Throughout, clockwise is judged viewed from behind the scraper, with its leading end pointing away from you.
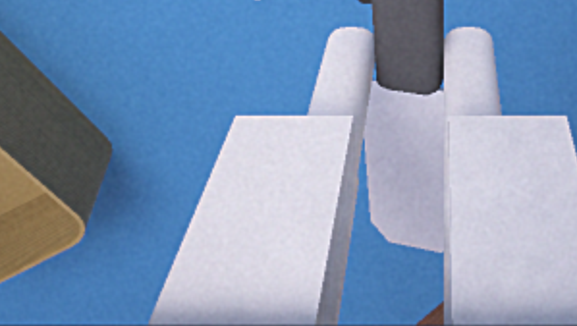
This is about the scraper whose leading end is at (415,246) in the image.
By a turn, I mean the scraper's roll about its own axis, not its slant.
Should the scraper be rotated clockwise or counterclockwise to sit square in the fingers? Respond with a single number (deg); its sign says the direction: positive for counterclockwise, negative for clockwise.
13.1
